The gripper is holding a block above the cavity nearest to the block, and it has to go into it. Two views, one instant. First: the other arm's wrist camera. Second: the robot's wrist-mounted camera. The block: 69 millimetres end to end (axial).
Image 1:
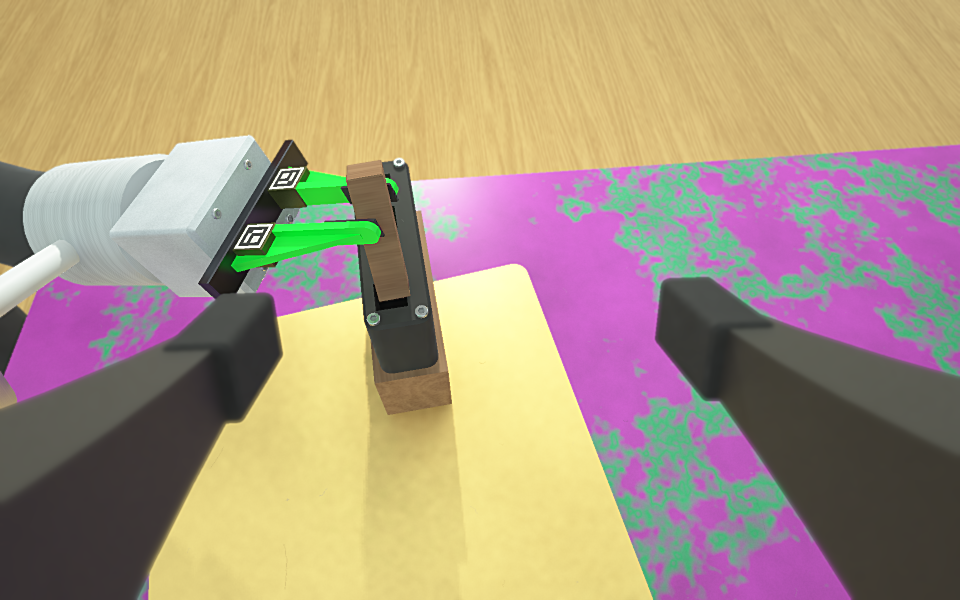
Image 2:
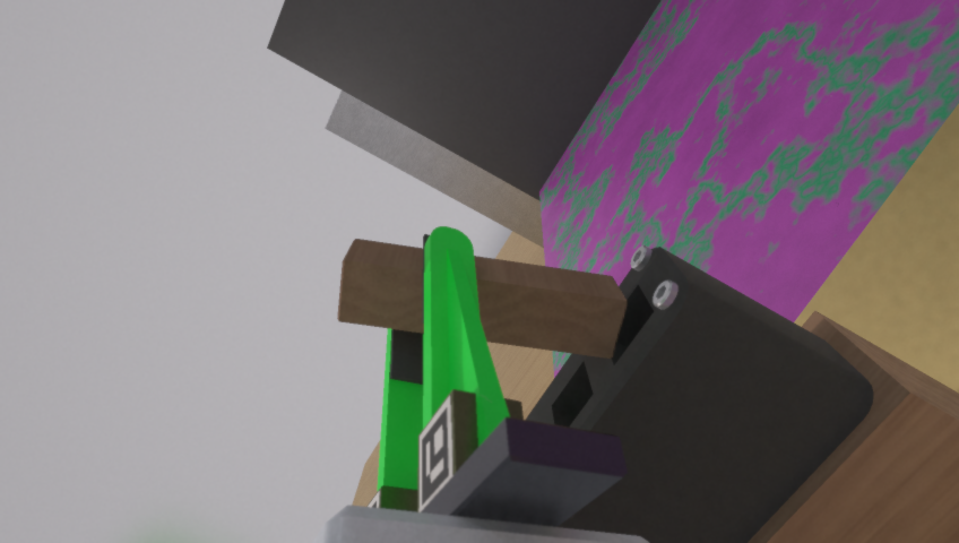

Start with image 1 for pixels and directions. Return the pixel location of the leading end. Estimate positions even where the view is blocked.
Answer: (394, 290)

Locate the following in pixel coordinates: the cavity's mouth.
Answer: (390, 294)

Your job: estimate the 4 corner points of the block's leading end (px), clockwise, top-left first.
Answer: (379, 284), (407, 279), (409, 296), (380, 301)

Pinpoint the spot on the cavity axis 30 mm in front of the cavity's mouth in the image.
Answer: (381, 262)

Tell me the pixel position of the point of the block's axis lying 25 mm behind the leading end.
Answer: (384, 251)

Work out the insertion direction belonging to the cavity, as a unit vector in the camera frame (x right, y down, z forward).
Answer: [0.00, 0.52, 0.86]

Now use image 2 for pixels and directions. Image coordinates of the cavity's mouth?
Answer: (626, 323)

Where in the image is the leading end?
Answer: (613, 316)

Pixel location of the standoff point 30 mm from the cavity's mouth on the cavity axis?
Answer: (525, 269)

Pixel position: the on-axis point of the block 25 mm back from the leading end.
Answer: (518, 303)

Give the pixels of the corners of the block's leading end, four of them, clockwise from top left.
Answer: (614, 279), (627, 302), (613, 355), (601, 329)

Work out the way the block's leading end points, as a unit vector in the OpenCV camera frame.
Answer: [0.99, 0.14, 0.08]

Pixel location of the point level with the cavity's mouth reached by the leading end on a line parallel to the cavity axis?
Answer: (623, 321)

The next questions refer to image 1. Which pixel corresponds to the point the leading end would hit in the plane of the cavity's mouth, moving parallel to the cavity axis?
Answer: (395, 293)

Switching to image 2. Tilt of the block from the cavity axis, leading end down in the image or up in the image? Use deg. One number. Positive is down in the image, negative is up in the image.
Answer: -20

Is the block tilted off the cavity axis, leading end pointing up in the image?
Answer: Yes

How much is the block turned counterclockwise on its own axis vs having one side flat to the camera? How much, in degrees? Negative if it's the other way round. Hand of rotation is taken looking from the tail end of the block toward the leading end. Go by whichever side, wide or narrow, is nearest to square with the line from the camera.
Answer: -23

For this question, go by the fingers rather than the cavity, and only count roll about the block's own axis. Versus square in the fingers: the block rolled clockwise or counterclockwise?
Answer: Counterclockwise

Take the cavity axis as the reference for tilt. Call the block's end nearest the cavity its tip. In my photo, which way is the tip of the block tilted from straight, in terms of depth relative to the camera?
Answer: Toward the camera

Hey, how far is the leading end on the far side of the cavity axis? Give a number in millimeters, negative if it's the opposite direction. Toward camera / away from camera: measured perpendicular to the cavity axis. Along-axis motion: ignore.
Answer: 2.6
